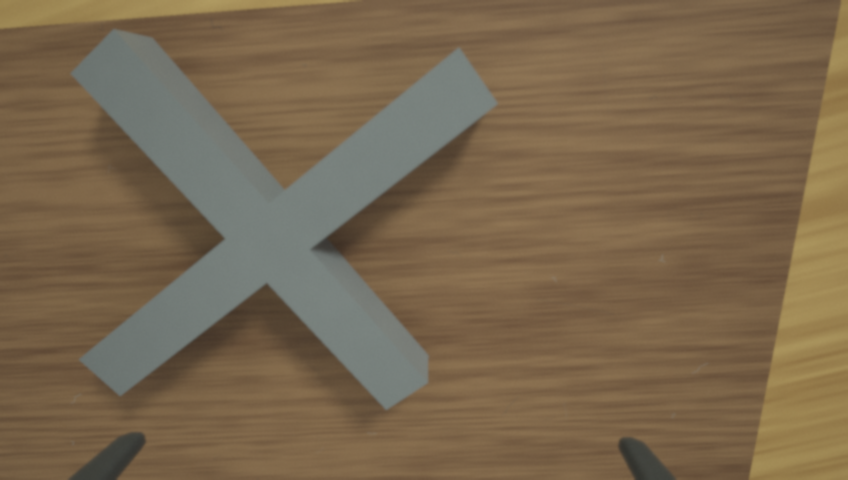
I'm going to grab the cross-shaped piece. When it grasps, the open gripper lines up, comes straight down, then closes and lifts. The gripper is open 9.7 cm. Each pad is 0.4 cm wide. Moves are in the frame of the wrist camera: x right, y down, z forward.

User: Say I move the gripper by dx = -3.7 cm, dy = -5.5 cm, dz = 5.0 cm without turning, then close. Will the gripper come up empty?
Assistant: No

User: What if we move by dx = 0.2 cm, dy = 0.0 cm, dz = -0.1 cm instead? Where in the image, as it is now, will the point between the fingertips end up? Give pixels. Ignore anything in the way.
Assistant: (388, 442)

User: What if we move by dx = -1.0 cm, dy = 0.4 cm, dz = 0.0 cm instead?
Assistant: (330, 460)

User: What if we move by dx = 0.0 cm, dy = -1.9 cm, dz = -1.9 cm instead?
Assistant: (368, 373)

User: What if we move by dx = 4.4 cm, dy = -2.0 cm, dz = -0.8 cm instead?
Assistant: (612, 351)

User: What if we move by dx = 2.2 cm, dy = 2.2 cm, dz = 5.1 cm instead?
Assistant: (465, 435)

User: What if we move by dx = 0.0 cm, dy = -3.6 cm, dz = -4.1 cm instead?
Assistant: (343, 283)

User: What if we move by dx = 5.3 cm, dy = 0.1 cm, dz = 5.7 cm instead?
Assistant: (555, 367)

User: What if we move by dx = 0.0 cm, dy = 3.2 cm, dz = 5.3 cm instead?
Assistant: (396, 464)
